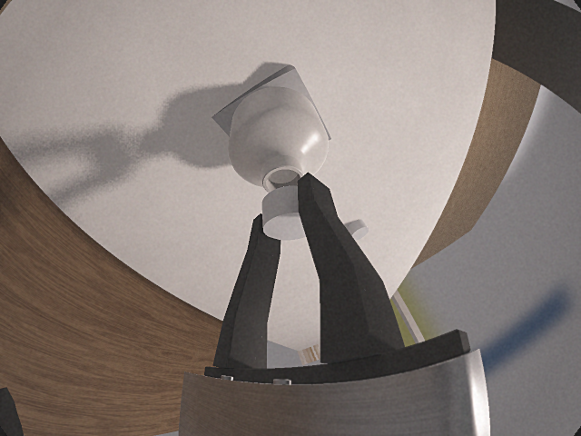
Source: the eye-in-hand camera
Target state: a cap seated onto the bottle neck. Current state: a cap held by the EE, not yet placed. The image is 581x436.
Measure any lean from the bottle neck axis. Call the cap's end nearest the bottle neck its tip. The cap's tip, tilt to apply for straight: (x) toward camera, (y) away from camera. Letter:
y

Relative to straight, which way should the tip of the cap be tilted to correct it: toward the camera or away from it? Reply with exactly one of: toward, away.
away

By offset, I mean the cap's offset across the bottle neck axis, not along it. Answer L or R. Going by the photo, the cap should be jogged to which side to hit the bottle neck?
L

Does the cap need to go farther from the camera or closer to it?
Closer to the camera, by 2 mm.
